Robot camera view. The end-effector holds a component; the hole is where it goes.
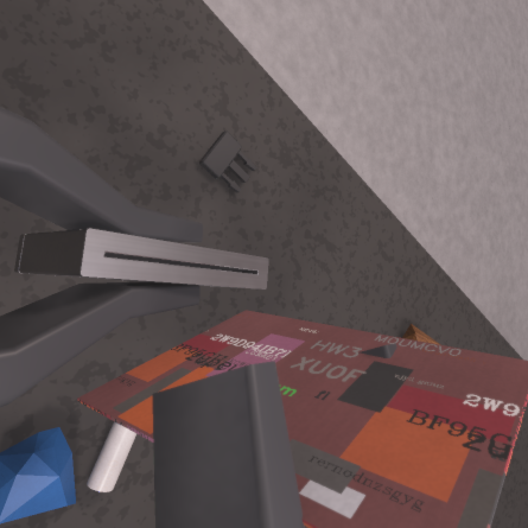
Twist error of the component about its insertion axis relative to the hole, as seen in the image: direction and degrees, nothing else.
counterclockwise 22°
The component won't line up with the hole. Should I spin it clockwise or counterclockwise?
Spin it 22° clockwise.
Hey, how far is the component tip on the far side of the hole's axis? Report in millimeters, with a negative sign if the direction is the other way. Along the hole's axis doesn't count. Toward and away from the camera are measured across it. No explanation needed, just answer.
-2.5
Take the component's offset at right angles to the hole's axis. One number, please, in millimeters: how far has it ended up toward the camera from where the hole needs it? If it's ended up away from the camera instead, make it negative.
+2.5 mm
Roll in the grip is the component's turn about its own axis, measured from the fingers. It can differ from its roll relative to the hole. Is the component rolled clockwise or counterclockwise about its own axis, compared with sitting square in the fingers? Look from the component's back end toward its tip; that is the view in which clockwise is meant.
counterclockwise
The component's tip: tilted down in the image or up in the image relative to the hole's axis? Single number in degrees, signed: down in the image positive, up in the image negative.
-3
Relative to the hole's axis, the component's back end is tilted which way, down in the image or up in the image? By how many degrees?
down, 3 degrees
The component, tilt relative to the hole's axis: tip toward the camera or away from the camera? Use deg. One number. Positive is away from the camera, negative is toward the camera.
0
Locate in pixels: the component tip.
(177, 347)
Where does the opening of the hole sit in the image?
(195, 265)
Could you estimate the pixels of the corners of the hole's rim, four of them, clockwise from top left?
(109, 252), (256, 270), (255, 274), (109, 257)
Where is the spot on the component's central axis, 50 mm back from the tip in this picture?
(324, 390)
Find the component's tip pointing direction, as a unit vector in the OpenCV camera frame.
[-0.81, -0.02, 0.58]
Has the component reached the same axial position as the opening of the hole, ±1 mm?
yes
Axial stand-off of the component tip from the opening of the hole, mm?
0.8 mm
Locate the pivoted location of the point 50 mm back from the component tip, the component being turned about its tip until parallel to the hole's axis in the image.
(326, 376)
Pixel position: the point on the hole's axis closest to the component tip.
(197, 265)
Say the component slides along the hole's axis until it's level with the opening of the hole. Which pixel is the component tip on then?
(175, 346)
